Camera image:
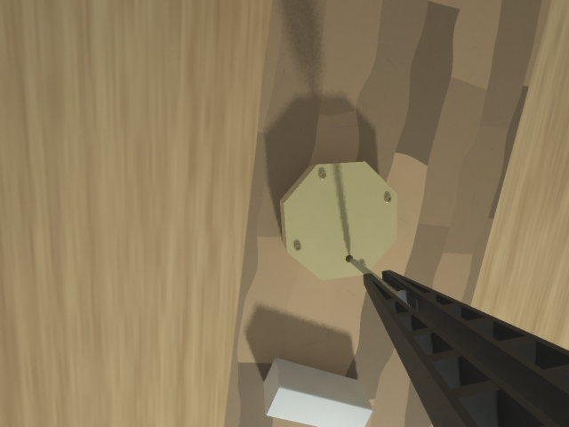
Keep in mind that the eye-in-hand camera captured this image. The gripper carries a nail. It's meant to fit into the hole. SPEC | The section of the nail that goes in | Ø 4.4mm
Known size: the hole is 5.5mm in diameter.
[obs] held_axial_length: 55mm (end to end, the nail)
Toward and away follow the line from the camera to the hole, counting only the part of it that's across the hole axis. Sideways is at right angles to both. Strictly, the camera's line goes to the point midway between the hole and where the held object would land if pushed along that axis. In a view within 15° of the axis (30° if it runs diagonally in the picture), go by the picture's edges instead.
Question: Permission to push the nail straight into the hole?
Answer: Yes. It's lined up and straight, so guide it straight in.

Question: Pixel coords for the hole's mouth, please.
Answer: (349, 258)

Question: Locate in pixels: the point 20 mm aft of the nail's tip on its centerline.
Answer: (364, 270)

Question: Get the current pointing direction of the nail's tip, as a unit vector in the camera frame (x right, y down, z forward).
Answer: [-0.14, -0.14, 0.98]

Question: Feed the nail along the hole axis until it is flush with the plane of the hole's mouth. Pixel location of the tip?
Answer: (349, 258)

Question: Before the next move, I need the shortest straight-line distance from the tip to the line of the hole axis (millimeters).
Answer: 0.4 mm
